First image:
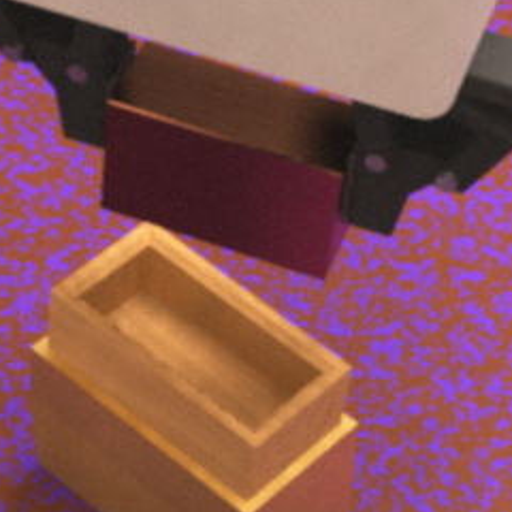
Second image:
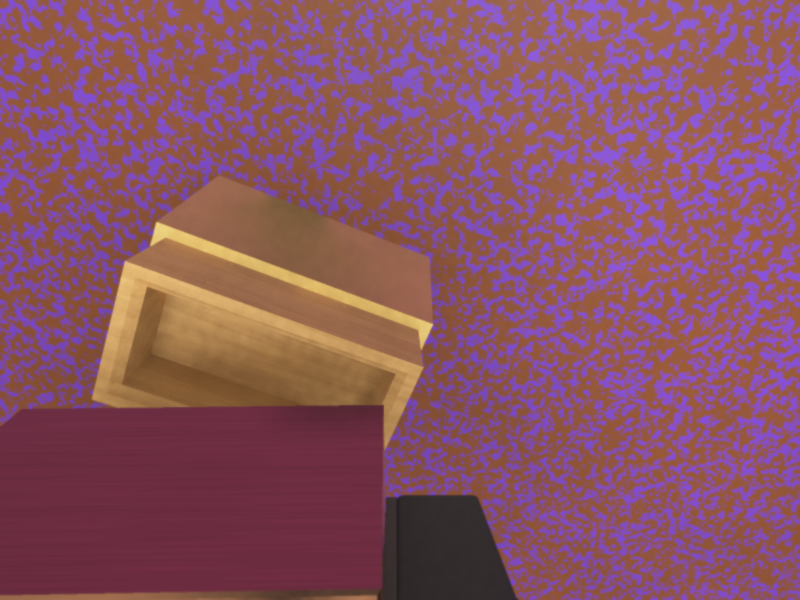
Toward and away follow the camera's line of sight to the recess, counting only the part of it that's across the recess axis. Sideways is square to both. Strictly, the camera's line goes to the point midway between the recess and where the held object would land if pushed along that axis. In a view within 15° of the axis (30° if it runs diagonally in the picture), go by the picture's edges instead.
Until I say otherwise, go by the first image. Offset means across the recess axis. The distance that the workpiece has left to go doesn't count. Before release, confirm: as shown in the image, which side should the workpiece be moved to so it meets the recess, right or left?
Left
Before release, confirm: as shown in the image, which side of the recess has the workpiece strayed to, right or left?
Right
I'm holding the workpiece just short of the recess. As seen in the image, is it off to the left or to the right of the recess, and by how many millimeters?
To the right, 3.1 mm
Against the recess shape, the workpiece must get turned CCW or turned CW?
CW
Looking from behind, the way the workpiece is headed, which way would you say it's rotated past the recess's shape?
Counterclockwise.
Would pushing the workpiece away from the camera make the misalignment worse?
Yes
